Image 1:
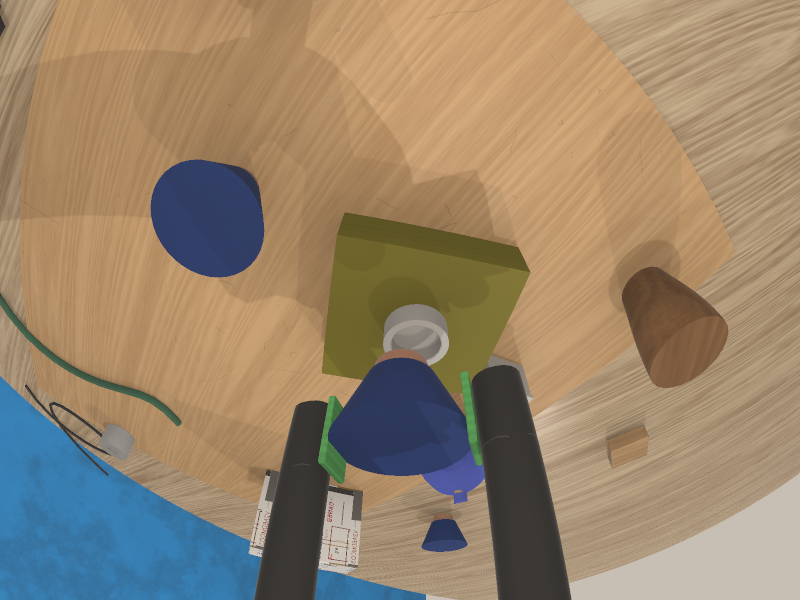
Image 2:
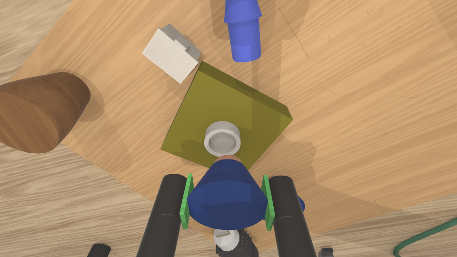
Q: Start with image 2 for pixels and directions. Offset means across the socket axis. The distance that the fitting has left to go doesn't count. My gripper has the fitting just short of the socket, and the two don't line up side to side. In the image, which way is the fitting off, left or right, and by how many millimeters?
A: Right, 4 mm
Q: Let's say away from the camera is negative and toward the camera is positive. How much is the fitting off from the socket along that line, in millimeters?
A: -4 mm
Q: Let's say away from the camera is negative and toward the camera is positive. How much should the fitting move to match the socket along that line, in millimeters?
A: +4 mm
